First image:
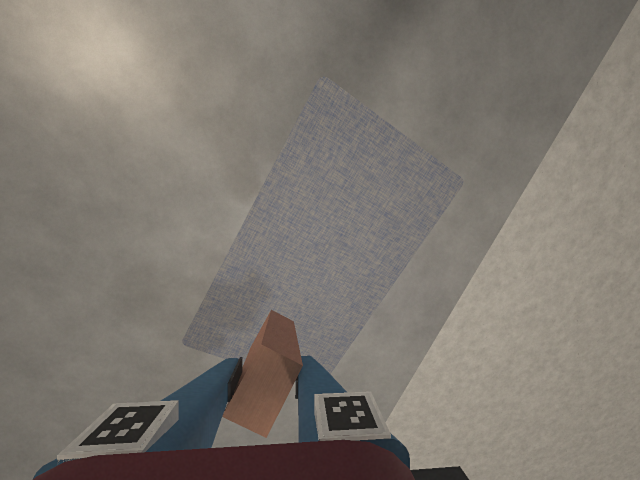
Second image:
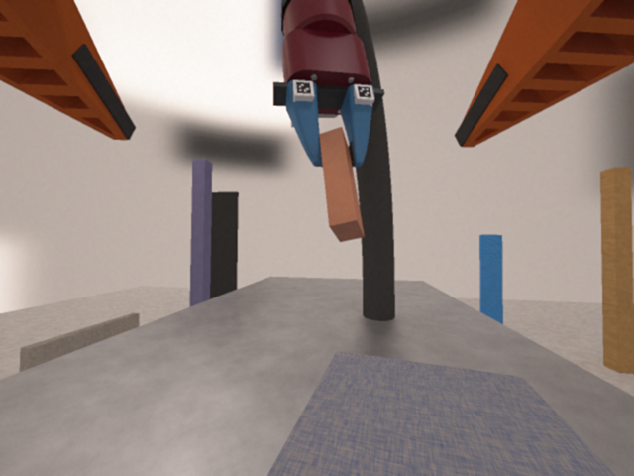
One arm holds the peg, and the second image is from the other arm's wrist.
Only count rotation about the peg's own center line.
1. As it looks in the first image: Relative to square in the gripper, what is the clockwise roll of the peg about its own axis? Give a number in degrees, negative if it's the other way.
+28.2

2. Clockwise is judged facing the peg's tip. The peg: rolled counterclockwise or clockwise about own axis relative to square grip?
Counterclockwise

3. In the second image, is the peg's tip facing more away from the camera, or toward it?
Toward

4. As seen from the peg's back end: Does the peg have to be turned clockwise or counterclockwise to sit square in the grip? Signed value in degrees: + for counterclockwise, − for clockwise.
+28.2

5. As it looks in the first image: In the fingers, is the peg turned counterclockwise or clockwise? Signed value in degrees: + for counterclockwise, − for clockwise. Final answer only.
-28.2
